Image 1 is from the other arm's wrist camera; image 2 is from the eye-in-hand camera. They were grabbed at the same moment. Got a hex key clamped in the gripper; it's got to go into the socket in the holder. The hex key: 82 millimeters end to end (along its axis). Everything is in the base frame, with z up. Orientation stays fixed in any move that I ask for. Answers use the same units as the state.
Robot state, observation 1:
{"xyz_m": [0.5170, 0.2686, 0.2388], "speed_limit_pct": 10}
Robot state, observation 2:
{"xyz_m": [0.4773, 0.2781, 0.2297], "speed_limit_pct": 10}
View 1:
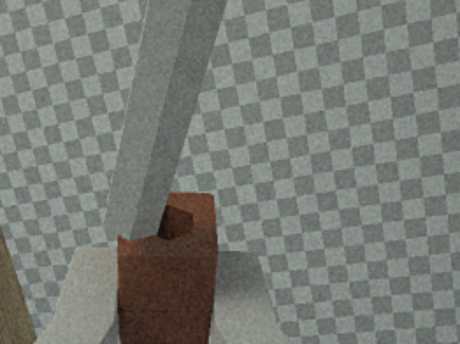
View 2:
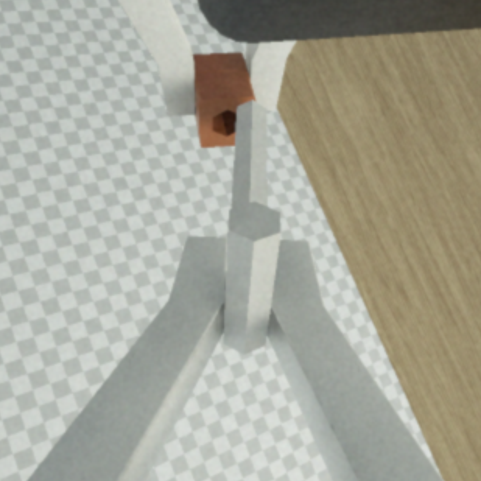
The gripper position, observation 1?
[0.5170, 0.2686, 0.2388]
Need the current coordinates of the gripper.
[0.4773, 0.2781, 0.2297]
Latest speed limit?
10%
